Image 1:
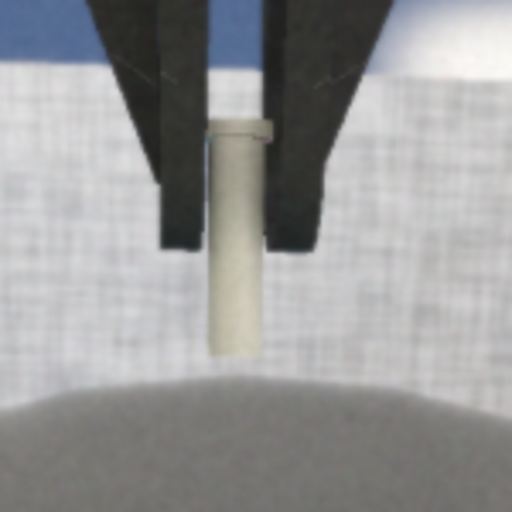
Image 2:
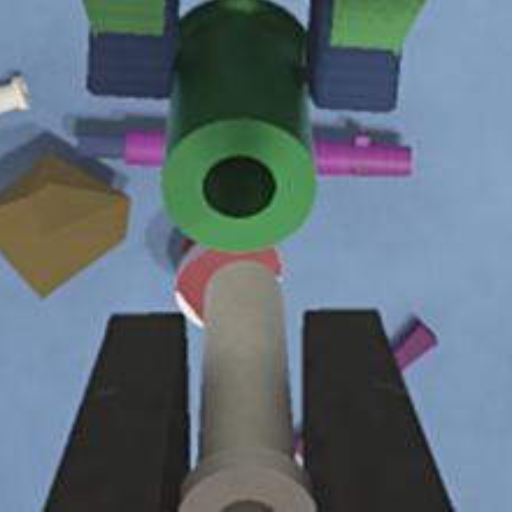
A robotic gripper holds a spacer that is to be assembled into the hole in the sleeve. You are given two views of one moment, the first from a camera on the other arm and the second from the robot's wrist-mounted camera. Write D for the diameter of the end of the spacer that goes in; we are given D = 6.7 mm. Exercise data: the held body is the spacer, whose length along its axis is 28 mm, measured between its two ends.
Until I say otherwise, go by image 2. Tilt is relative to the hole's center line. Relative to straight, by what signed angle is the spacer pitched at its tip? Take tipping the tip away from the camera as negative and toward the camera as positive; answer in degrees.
-10°

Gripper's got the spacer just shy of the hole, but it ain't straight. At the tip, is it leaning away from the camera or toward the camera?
Away
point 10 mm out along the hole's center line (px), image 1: [238, 368]

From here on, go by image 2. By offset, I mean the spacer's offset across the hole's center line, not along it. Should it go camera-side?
Yes.

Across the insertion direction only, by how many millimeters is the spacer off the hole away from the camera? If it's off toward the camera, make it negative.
+2.9 mm
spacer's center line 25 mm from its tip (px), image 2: [247, 497]
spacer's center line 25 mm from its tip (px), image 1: [236, 148]
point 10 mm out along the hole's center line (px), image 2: [239, 254]
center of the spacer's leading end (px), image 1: [234, 356]
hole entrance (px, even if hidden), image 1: [238, 452]
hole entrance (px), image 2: [239, 187]
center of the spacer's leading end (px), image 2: [244, 296]
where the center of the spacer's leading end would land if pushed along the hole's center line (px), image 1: [234, 453]
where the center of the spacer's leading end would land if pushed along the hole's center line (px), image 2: [243, 213]

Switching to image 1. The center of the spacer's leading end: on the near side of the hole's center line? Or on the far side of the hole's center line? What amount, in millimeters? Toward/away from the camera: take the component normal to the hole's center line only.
far side, 2.9 mm
